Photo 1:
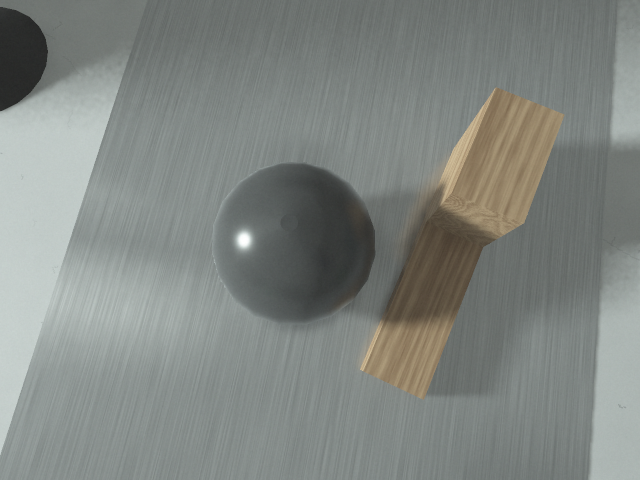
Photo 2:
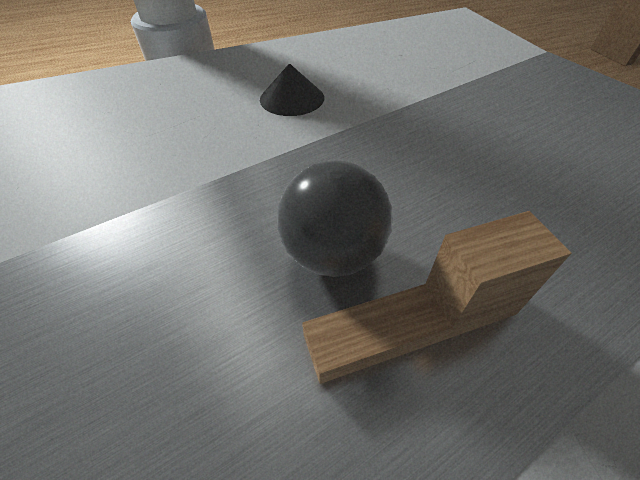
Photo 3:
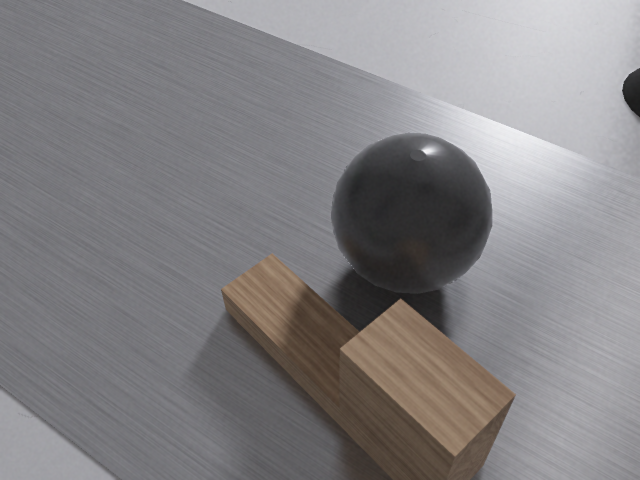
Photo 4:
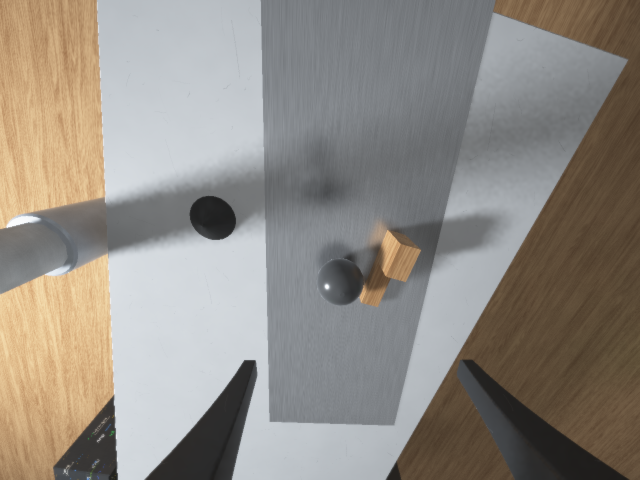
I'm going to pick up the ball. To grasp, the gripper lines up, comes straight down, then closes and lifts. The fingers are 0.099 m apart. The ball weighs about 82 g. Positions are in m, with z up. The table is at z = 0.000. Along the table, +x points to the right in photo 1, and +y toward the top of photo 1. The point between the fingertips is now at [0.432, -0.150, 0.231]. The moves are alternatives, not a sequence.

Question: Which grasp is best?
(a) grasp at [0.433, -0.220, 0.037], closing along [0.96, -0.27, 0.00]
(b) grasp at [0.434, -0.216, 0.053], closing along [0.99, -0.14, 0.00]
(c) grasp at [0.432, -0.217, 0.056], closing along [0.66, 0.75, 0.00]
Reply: (a)
